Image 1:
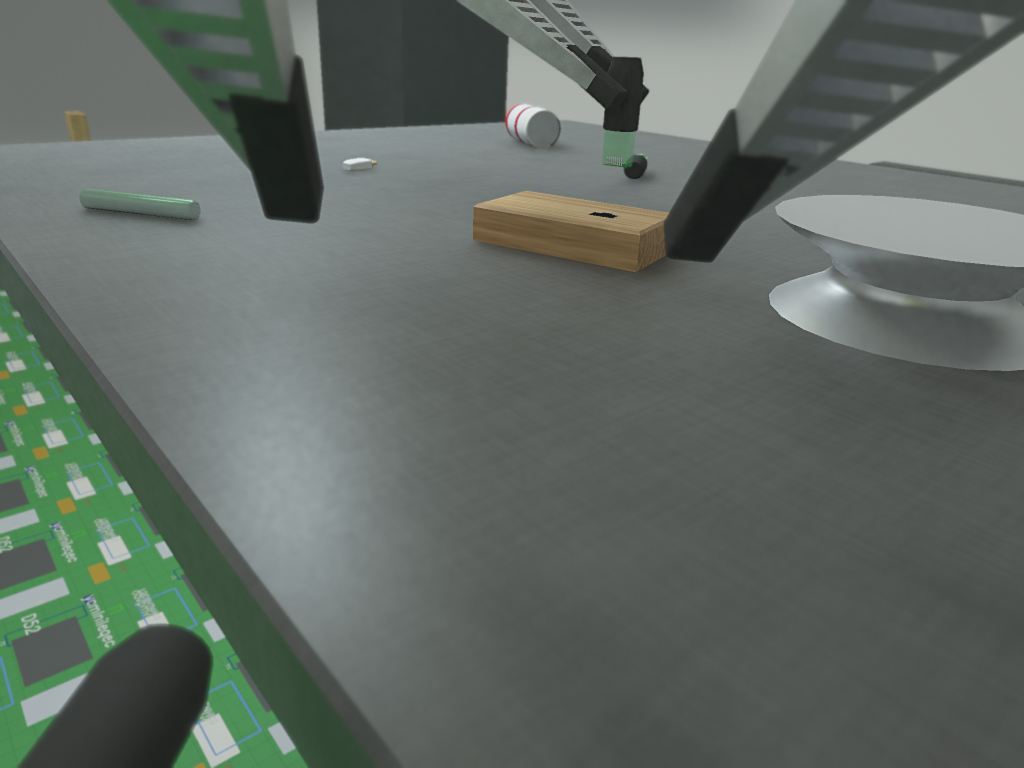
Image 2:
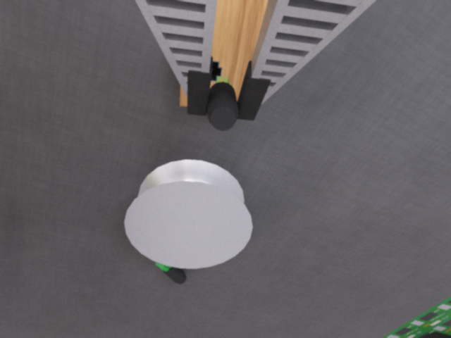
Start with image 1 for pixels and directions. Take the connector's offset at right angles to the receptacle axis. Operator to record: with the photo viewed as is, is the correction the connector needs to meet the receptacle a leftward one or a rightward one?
Leftward
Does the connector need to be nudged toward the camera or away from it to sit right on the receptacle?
Toward it
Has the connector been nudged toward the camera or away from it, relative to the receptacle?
Away from it
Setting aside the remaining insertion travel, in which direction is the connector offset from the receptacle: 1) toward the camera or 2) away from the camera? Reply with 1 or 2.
2
